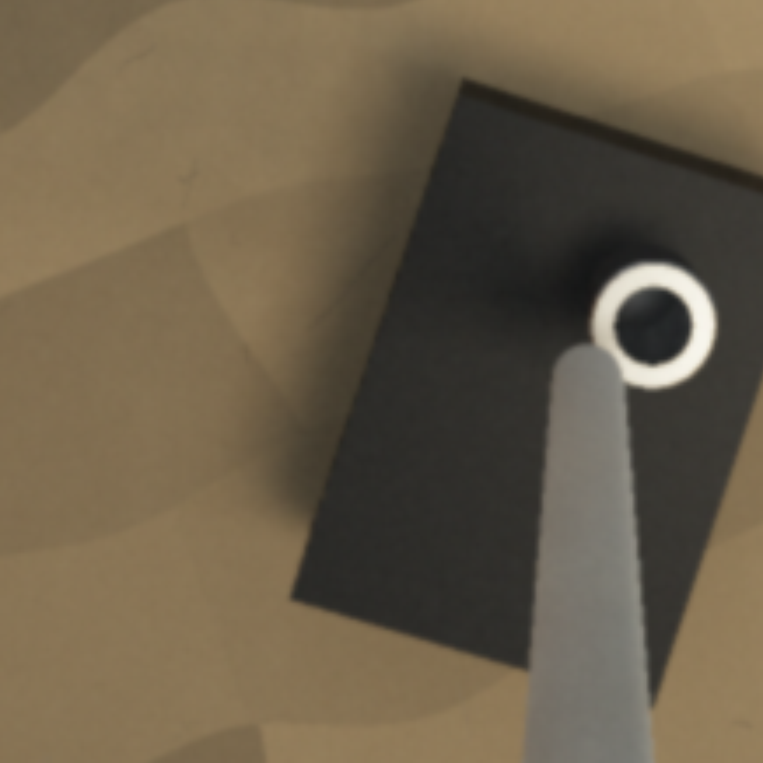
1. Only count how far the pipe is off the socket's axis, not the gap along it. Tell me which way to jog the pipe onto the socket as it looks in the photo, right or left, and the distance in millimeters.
Right, 9.5 millimeters
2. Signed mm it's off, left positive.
9.5 mm
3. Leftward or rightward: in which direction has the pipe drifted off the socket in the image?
Leftward
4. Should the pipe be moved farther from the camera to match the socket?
No
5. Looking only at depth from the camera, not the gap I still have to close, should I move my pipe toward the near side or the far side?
Toward the near side.
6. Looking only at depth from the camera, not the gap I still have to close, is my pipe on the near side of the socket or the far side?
It's on the far side.
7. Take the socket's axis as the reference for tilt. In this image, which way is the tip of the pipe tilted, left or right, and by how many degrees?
Right, 4 degrees
